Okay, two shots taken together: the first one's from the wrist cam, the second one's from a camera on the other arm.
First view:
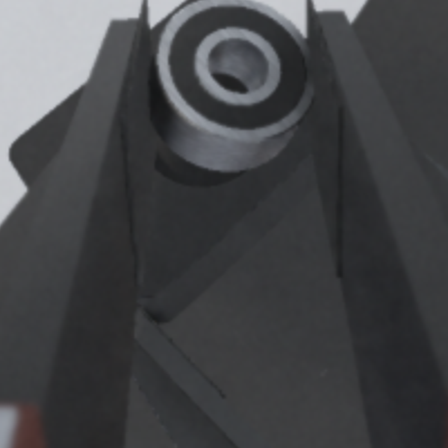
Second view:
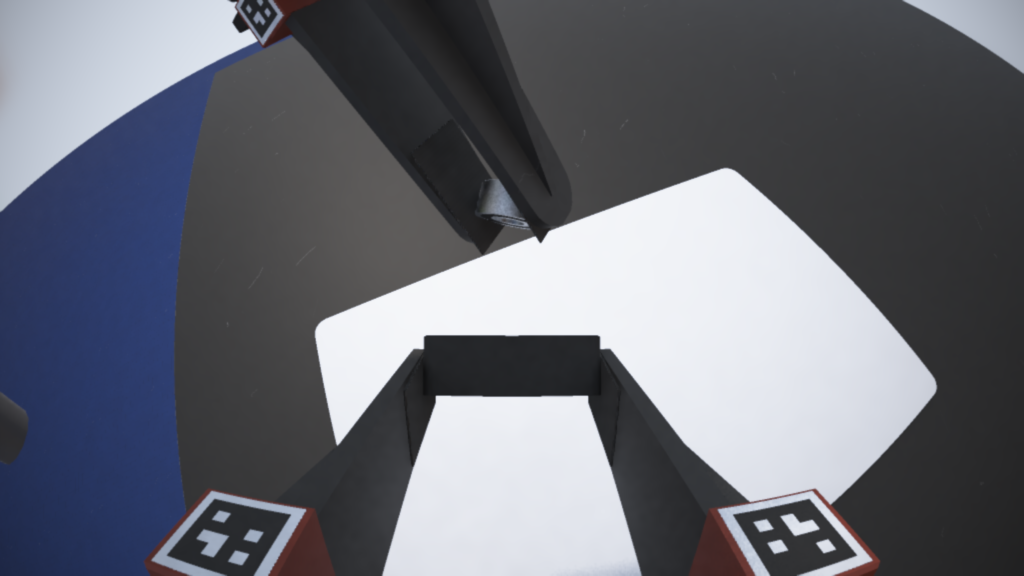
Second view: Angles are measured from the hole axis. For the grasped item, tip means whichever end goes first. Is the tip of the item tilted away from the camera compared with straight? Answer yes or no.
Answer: yes
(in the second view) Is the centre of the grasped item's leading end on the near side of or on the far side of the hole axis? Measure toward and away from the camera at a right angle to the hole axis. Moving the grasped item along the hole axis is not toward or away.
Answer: near side
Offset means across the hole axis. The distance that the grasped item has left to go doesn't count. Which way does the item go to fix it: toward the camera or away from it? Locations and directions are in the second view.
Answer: Away from the camera, 12 mm.
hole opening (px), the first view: (203, 127)
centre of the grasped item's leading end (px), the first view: (222, 98)
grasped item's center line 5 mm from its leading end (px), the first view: (230, 81)
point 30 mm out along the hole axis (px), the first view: (184, 35)
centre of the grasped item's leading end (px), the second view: (511, 221)
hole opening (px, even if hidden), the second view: (524, 340)
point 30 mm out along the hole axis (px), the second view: (524, 242)
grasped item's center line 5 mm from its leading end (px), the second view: (514, 204)
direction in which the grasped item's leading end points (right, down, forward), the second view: [-0.20, 0.98, 0.00]
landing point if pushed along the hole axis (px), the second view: (511, 336)
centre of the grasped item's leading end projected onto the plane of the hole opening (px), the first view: (236, 190)
